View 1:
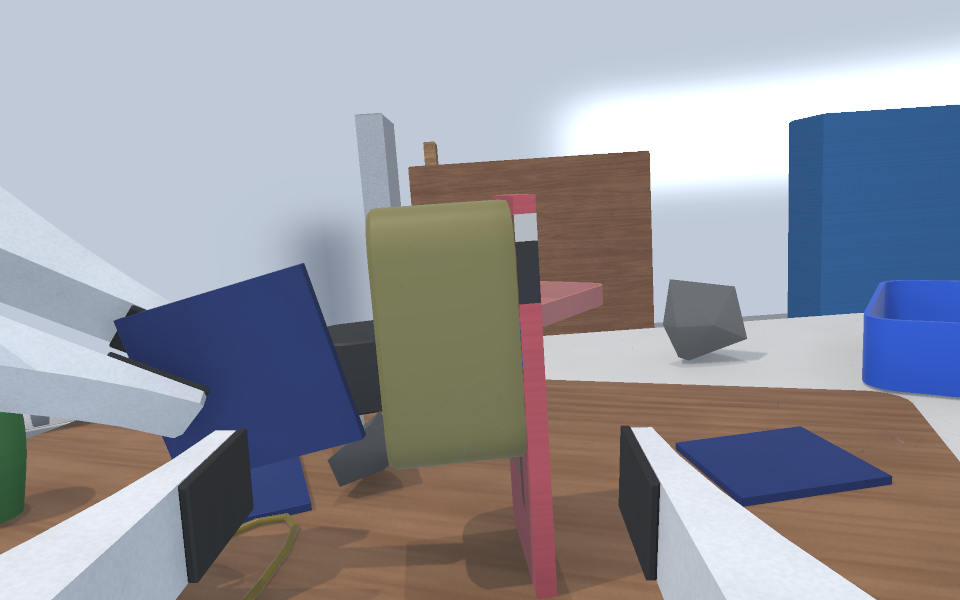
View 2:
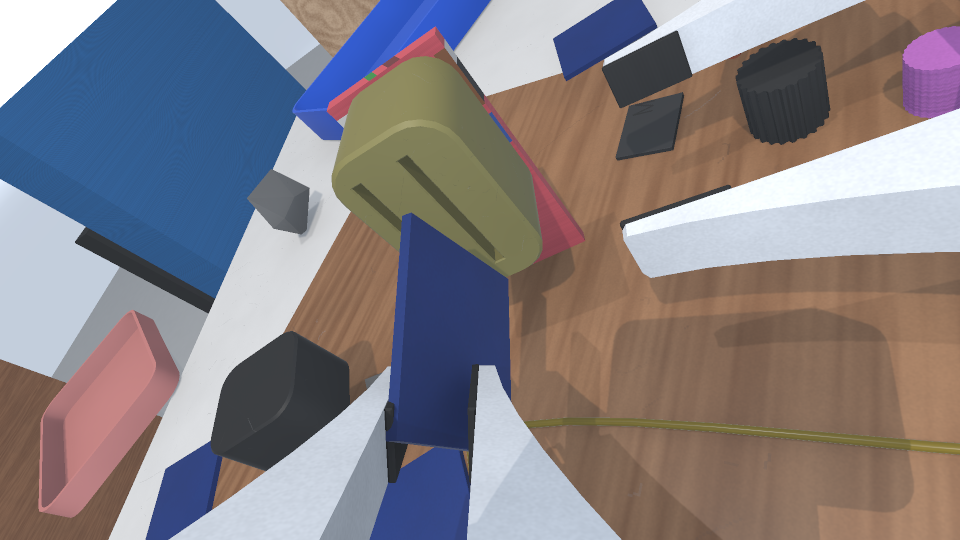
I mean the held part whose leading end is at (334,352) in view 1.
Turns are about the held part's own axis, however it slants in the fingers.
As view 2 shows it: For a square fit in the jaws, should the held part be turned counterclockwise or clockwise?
Clockwise
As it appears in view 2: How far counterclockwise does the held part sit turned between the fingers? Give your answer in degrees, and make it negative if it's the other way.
31
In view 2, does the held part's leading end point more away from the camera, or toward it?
Away
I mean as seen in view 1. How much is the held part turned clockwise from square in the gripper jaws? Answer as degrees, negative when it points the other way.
31
